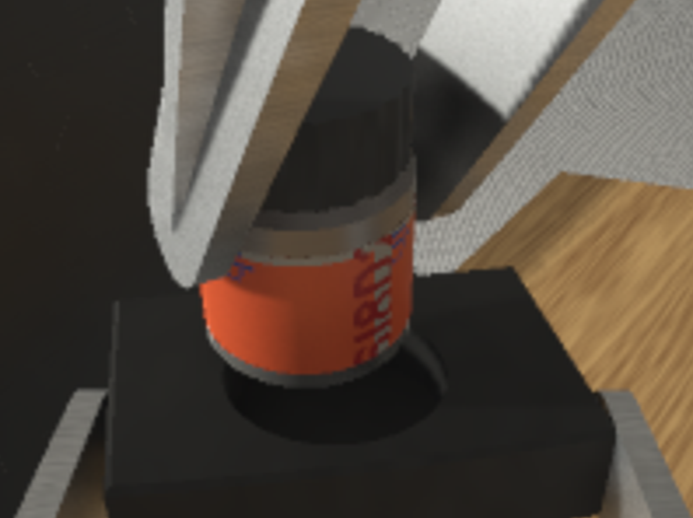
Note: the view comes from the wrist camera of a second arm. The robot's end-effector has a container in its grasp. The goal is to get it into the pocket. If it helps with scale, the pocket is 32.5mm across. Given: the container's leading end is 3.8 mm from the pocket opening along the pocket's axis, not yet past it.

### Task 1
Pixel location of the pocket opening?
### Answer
(335, 372)
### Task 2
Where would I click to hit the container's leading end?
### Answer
(308, 324)
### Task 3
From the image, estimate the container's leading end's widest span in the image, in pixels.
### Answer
174 px
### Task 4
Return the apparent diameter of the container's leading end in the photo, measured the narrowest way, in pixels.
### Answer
117 px
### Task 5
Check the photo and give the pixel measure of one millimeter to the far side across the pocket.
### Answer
4.1
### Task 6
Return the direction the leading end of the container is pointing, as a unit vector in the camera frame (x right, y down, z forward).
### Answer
[0.00, 0.82, 0.58]
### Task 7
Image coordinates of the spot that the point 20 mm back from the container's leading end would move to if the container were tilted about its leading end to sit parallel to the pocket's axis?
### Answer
(306, 203)
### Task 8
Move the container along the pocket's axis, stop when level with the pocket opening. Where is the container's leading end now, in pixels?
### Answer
(309, 345)
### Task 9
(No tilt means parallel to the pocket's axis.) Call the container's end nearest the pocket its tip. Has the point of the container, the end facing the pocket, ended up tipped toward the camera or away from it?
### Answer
Away from it
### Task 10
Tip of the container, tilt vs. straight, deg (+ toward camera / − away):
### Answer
-9°
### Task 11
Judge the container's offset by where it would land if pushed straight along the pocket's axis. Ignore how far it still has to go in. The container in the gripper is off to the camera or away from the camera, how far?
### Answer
Away from the camera, 6.9 mm.
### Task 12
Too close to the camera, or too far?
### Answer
Too far.
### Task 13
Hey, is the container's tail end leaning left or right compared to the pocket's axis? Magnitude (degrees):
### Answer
Left, 1°
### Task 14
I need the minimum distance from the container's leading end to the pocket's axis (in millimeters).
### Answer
7.8 mm
